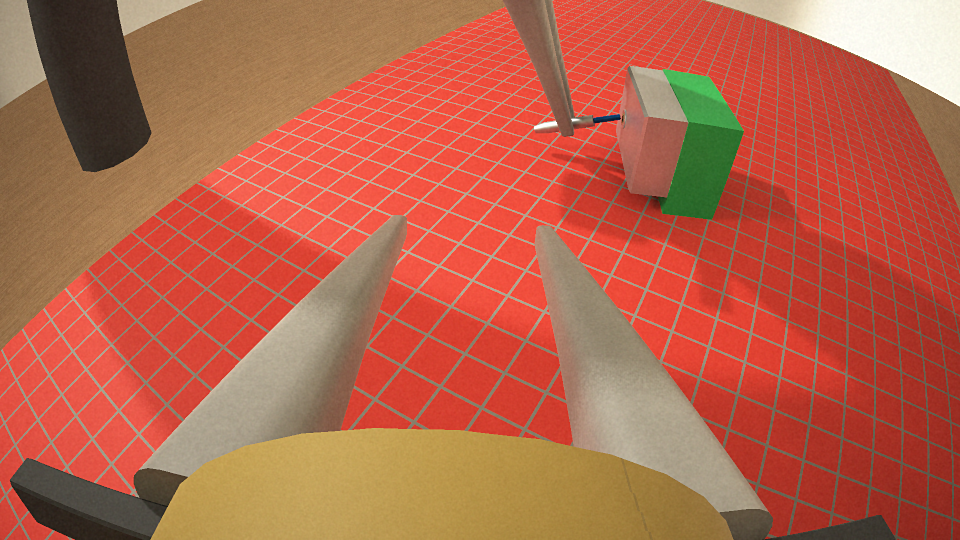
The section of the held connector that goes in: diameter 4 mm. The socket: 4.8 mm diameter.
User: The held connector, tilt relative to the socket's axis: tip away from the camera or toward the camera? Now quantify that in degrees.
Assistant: 16 degrees toward

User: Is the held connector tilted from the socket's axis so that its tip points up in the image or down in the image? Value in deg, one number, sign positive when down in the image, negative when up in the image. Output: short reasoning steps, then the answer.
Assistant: Tip at (620, 116)
50 mm back along its center line: (547, 127)
If it were straight, that would be at (543, 108)
The difference has a component of 18.8 px down in the image
At about 1.5 px/mm, that's 18.8 / 1.5 = 12.5 mm
Its back end leans asin(12.5 / 50) = 14° that way, so its tip points up in the image
Final answer: -14

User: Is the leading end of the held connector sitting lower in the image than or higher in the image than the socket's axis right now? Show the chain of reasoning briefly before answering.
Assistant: Tip at (620, 116), socket at (623, 118)
Gap along the axis ≈ 1.9 mm
Pushed straight in, it lands at (623, 117)
Its miss has a component of 1.5 px up in the image
Scale that way ≈ 1.52 px/mm
Offset = 1.5 / 1.52 = 1.0 mm
Final answer: Higher
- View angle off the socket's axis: 79 degrees
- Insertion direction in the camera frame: [0.99, 0.09, -0.07]
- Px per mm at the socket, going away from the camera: 0.3
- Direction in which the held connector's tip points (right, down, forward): [0.91, -0.07, -0.40]
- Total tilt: 22 degrees
